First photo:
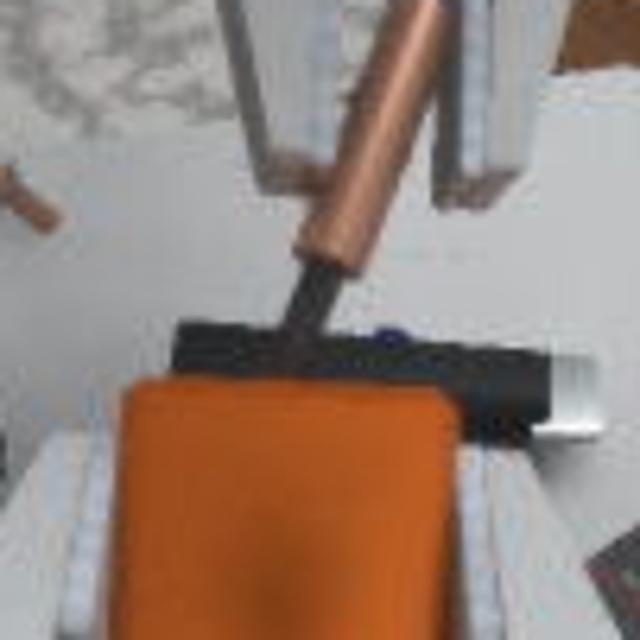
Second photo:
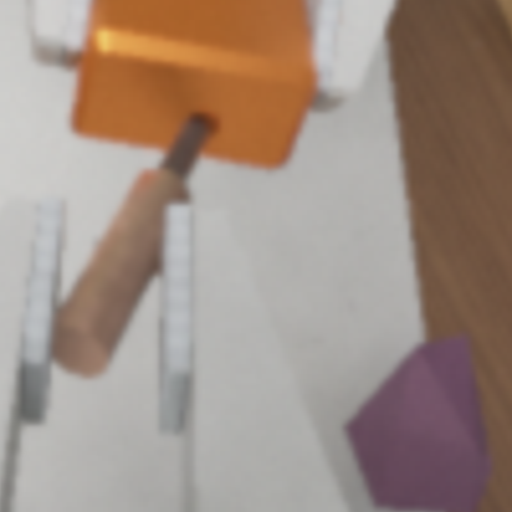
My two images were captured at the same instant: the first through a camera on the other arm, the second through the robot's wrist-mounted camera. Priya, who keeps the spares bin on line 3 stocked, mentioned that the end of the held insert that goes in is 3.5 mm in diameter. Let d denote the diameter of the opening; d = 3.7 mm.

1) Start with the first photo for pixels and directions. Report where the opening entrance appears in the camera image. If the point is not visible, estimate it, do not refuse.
[268, 395]

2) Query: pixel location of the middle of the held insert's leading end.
[279, 385]

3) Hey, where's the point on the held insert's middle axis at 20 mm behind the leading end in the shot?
[366, 161]

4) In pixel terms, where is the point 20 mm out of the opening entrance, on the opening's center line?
[278, 151]

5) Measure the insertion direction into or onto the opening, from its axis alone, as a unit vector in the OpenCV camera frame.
[-0.04, 0.99, -0.10]

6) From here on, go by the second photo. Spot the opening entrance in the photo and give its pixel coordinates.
[203, 125]

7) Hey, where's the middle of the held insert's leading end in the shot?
[194, 133]

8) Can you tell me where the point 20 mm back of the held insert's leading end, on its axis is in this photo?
[129, 252]

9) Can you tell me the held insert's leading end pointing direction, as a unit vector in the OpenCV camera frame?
[0.38, -0.61, 0.70]

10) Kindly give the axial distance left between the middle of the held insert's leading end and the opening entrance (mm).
0.9

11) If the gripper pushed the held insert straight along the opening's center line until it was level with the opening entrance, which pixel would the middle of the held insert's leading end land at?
[194, 127]

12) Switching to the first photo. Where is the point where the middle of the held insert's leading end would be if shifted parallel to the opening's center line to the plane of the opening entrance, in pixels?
[279, 396]

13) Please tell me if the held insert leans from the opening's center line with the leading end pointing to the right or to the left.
Left

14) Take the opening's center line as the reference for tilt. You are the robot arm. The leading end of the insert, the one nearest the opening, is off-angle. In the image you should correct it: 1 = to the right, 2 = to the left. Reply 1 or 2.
1

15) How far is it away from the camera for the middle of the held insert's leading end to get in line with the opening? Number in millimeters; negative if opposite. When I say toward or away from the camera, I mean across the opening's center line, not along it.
-0.5

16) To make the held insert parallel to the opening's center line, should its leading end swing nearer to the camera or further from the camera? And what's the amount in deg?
2° further

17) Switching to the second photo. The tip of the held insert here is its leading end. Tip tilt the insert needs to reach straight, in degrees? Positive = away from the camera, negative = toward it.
-2°
